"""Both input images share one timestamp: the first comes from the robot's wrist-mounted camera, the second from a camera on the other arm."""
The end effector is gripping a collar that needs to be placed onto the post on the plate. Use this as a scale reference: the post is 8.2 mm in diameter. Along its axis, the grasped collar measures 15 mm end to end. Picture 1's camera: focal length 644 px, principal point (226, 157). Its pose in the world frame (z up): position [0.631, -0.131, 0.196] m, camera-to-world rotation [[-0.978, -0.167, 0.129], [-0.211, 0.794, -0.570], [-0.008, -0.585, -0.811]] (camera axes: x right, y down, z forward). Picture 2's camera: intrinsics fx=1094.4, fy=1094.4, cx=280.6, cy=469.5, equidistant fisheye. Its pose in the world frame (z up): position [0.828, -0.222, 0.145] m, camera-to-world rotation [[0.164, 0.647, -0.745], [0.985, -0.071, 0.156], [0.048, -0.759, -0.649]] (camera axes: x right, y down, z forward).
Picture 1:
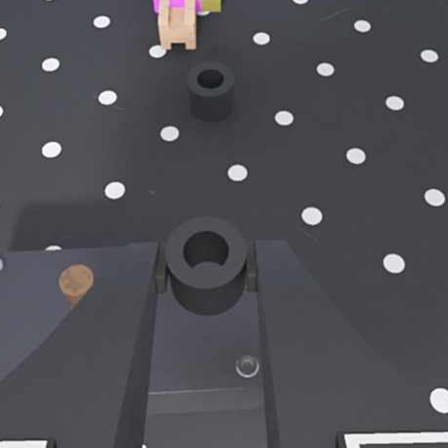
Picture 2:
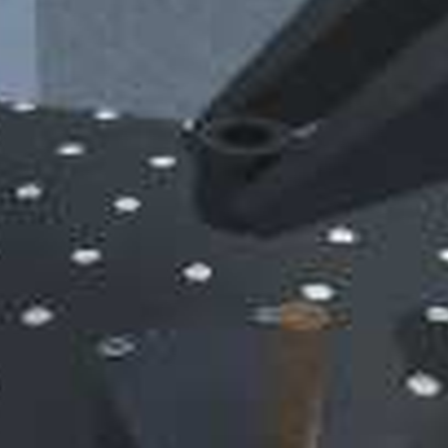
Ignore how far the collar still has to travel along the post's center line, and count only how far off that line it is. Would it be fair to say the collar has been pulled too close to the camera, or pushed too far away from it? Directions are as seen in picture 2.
pushed
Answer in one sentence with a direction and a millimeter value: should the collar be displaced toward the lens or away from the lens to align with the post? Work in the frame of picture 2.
It should be displaced 31 mm toward the lens.
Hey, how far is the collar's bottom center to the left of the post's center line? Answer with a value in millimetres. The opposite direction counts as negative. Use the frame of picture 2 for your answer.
11
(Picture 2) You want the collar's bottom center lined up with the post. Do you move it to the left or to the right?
right
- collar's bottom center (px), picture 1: (208, 280)
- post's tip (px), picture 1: (76, 280)
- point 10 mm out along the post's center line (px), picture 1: (67, 261)
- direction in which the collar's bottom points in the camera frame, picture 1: [0.01, 0.58, 0.81]
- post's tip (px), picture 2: (302, 314)
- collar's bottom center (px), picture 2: (242, 211)
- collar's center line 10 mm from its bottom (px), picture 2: (244, 162)
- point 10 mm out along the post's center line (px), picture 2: (305, 260)
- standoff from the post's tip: 2 mm
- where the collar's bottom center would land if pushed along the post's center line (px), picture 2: (242, 223)
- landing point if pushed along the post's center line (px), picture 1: (208, 285)
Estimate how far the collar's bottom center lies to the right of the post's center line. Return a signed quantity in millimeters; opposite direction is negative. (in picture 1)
30
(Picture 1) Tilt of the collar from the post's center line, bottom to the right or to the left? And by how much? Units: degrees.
0°
